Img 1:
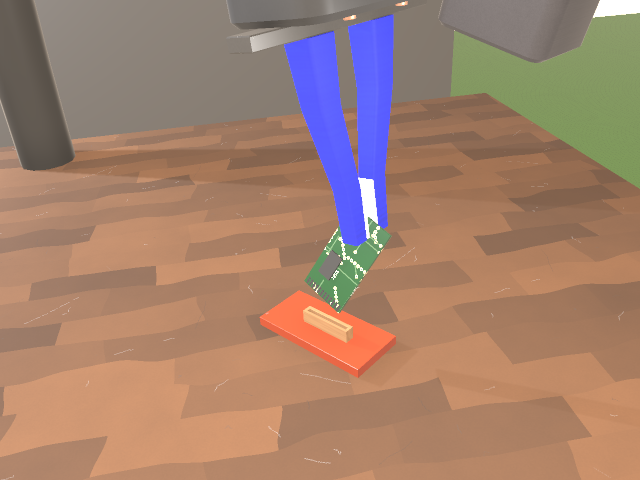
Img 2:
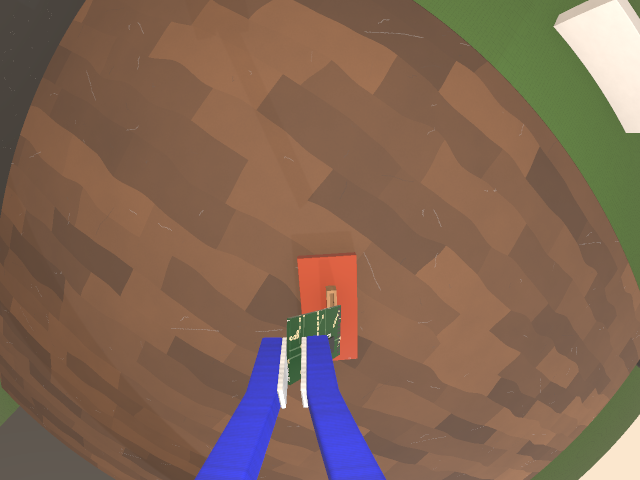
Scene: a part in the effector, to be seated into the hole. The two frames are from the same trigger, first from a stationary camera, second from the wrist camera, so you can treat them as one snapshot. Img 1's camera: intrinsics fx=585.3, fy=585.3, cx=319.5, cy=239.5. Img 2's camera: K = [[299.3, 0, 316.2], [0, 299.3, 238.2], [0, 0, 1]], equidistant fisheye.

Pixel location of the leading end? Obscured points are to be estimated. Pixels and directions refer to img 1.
[321, 296]
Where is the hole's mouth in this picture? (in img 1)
[327, 318]
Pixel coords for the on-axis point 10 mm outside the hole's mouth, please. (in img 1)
[326, 302]
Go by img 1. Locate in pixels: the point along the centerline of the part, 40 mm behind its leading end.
[363, 233]
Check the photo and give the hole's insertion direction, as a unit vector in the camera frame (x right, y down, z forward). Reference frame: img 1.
[0.05, 0.86, 0.50]
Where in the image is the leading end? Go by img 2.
[339, 330]
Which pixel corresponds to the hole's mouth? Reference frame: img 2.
[332, 315]
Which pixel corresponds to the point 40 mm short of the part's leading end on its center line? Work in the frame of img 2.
[299, 348]
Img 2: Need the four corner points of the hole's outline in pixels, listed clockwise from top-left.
[329, 293], [333, 293], [335, 335], [331, 335]
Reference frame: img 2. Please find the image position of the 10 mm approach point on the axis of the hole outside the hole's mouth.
[333, 324]
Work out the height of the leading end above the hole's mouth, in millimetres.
14.7 mm
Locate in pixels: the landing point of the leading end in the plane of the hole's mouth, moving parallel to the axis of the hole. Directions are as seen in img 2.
[336, 316]
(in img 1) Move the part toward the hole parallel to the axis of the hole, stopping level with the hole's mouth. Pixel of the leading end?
[323, 320]
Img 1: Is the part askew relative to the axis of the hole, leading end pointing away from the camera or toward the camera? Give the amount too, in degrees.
toward, 7°
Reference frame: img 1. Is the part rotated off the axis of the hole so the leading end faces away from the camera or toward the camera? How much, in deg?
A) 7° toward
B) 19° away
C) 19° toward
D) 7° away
A
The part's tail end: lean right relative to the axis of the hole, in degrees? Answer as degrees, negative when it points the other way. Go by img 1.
33
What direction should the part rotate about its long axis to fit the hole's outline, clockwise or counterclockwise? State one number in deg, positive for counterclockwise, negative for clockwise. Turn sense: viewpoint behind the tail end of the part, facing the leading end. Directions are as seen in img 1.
0
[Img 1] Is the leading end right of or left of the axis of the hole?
left
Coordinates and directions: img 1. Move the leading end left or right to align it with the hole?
right
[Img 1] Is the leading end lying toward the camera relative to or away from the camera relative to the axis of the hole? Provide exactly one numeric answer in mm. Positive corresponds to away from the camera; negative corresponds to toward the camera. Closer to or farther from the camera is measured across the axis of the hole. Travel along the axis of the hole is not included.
-1.1
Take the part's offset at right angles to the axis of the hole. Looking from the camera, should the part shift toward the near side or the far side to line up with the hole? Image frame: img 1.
Far side
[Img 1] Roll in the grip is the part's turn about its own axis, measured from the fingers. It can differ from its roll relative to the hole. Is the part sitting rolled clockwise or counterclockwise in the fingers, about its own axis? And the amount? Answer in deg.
clockwise, 5°
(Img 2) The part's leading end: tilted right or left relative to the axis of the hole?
right
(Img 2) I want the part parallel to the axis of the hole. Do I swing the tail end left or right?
right
